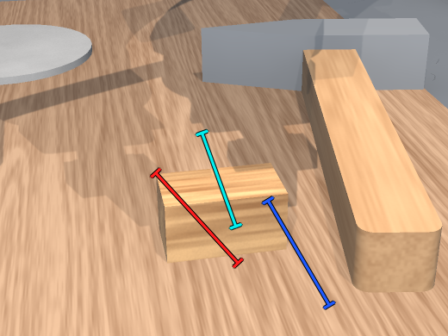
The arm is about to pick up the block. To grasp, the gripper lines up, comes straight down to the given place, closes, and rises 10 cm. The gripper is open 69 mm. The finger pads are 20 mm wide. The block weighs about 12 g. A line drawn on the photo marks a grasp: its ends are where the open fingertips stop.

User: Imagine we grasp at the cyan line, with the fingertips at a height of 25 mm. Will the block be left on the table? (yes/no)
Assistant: yes
